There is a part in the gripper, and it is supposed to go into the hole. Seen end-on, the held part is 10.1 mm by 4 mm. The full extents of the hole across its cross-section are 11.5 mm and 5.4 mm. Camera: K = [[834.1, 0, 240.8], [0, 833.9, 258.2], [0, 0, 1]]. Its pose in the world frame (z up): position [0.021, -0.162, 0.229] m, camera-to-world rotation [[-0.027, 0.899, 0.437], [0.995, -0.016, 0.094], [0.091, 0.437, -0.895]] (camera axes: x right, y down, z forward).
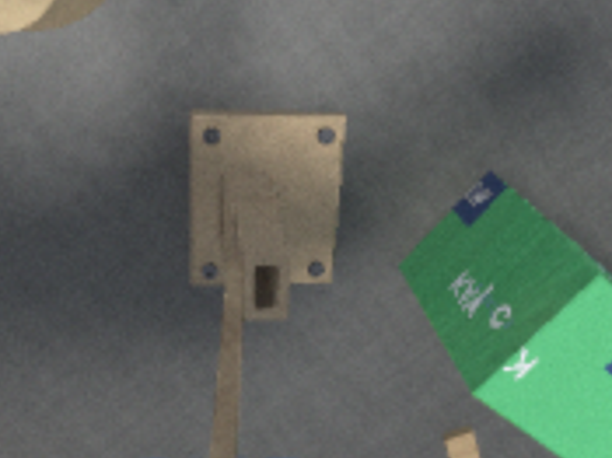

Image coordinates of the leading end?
(236, 279)
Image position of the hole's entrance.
(265, 288)
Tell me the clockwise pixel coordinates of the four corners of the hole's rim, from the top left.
(254, 266), (278, 265), (275, 309), (253, 309)
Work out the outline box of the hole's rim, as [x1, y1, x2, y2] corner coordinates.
[253, 265, 278, 309]
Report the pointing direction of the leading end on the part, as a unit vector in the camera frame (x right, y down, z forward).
[0.03, -0.47, 0.88]
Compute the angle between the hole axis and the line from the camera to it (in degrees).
28.9 degrees
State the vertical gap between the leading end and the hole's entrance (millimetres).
6.3 mm
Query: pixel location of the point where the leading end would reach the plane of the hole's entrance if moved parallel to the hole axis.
(234, 267)
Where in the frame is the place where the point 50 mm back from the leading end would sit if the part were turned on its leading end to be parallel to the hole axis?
(261, 414)
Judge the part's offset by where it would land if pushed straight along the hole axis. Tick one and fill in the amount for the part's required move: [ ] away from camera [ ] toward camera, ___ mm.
Away from camera, 7.1 mm
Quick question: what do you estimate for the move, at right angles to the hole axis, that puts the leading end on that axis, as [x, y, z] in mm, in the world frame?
[5.6, 7.5, 0.0]
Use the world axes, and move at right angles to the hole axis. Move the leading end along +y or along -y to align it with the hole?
+y
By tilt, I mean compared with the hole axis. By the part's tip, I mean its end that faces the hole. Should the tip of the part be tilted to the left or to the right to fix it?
The tip should be tilted to the left.
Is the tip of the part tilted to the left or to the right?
The tip is tilted to the right.
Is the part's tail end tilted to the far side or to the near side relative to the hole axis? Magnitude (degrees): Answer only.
Far side, 0.7 degrees
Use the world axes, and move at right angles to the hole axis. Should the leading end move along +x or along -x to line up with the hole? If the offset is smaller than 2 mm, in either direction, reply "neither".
+x
